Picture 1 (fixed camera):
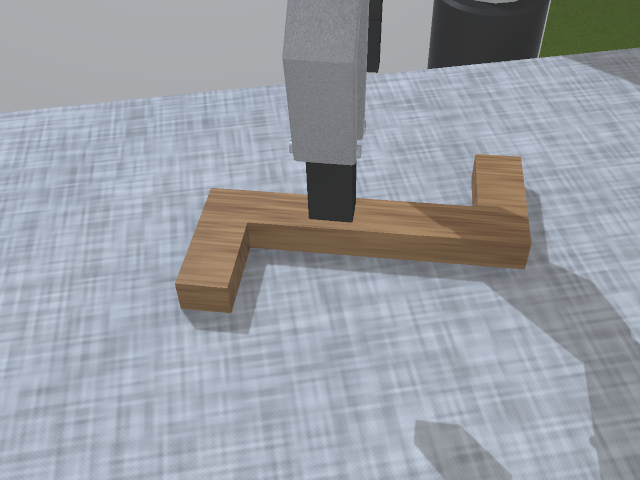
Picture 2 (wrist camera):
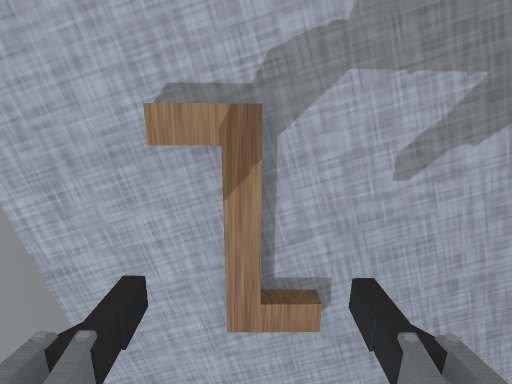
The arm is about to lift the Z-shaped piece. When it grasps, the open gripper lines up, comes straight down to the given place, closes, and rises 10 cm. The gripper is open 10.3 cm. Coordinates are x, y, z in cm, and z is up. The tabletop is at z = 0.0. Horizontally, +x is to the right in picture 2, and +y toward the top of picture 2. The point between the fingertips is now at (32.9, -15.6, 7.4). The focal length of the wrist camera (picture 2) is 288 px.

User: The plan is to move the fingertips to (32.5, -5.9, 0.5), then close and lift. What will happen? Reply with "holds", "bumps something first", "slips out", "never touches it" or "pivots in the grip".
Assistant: bumps something first
